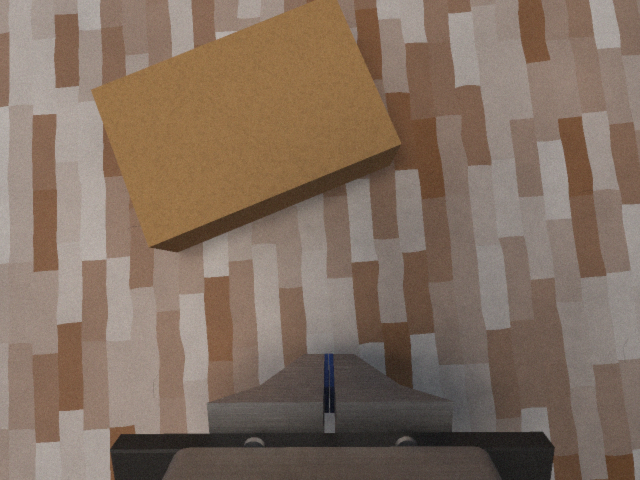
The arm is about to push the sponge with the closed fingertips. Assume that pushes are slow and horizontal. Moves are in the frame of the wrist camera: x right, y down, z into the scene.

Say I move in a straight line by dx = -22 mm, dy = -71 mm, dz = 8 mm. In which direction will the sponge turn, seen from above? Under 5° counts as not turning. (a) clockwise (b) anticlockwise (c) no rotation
c

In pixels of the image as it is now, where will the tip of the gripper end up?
(269, 165)
